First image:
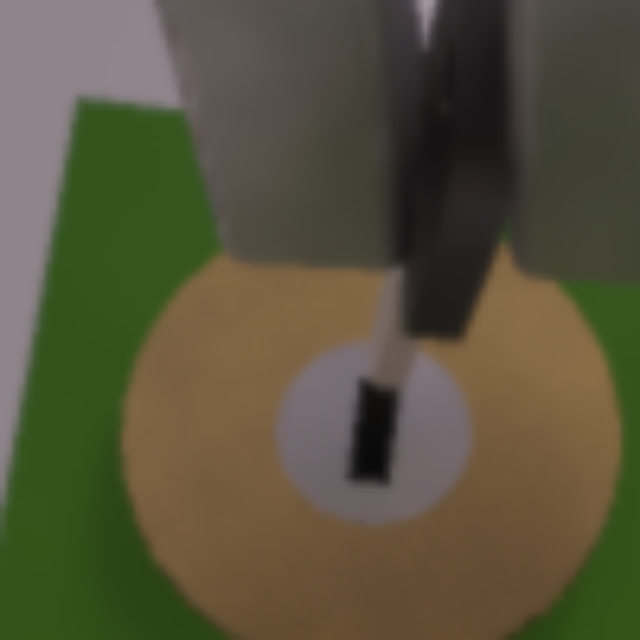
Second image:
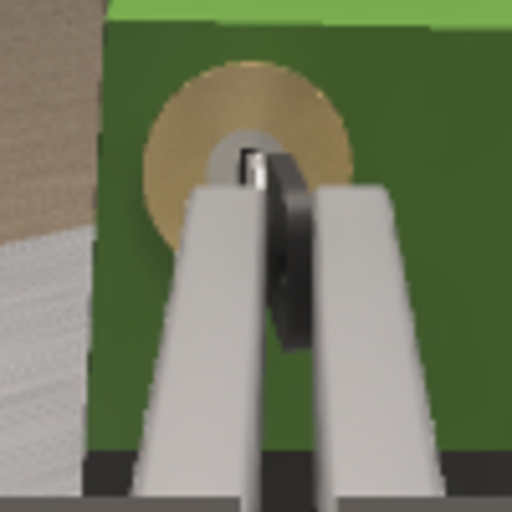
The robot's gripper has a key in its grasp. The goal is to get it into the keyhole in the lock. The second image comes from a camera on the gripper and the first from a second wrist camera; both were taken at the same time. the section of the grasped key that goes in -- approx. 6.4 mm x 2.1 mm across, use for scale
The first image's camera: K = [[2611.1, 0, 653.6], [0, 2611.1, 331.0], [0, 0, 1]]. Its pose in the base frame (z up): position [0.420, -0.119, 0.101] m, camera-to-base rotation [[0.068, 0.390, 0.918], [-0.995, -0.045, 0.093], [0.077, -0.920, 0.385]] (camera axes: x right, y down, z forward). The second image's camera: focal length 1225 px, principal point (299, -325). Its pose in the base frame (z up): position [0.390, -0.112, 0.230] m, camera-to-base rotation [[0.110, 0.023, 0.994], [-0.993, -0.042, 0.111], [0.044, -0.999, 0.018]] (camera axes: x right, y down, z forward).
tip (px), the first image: (384, 358)
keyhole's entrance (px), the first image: (374, 431)
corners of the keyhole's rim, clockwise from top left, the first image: (359, 377), (402, 382), (389, 485), (346, 481)
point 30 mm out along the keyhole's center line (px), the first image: (385, 239)
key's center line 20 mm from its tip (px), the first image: (432, 217)
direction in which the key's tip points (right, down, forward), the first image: [-0.22, 0.40, 0.89]
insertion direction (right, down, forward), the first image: [-0.12, 0.37, 0.92]
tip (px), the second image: (251, 164)
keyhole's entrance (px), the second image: (248, 171)
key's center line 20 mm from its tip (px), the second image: (273, 216)
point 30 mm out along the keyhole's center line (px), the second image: (256, 263)
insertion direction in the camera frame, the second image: [-0.08, 0.01, 1.00]
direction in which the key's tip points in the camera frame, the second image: [-0.18, 0.05, 0.98]
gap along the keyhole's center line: 5 mm
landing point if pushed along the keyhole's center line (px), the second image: (250, 150)
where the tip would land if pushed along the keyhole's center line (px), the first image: (383, 387)
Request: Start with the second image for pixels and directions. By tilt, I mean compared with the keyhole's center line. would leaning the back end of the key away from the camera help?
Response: yes
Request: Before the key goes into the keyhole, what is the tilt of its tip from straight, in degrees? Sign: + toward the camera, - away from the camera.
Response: -2°
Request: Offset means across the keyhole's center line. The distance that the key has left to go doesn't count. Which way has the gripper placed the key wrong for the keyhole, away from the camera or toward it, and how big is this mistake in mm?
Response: Toward the camera, 3 mm.
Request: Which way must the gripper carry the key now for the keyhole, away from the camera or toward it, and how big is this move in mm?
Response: Away from the camera, 3 mm.
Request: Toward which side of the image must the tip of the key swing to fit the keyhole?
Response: Right
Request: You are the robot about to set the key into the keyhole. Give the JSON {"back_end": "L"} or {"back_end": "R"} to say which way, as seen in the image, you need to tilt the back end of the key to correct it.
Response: {"back_end": "L"}
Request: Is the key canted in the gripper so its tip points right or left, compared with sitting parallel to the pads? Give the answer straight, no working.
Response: left
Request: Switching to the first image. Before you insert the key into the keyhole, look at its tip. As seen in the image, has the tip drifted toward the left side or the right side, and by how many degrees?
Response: The left side, 6 degrees
